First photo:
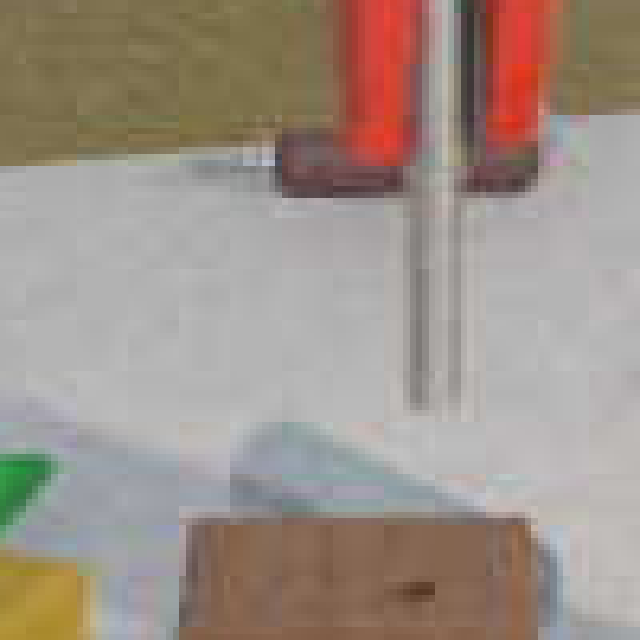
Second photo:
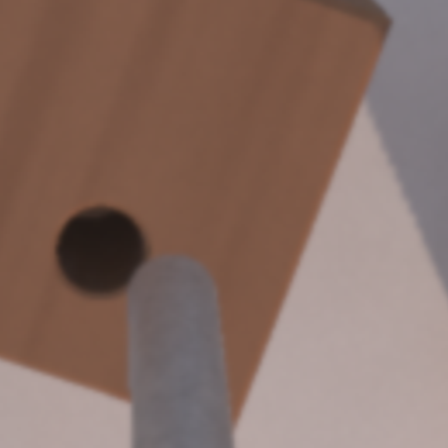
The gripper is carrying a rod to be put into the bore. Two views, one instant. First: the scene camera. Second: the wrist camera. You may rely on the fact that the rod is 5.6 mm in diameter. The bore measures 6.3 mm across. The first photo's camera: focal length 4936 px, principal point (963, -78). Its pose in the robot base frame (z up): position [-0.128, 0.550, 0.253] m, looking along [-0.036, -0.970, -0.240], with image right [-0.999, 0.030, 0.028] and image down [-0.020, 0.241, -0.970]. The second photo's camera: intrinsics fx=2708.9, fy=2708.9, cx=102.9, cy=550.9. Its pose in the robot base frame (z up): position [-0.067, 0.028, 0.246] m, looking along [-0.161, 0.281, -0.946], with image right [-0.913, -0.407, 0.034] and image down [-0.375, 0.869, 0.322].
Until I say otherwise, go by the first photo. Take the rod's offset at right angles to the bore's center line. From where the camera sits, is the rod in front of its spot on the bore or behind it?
behind
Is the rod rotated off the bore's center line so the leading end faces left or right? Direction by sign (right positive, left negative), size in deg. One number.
0
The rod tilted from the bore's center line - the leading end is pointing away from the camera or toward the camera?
Away
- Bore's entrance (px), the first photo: (403, 588)
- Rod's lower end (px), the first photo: (434, 400)
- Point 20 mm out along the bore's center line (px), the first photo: (404, 407)
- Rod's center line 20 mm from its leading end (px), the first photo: (434, 223)
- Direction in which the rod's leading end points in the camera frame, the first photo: [-0.04, 0.94, 0.33]
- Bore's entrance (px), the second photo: (100, 251)
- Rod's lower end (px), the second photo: (172, 296)
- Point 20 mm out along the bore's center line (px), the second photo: (111, 319)
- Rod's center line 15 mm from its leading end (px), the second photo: (178, 379)
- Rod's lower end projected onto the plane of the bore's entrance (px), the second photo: (155, 230)
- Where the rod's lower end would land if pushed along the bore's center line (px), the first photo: (434, 578)
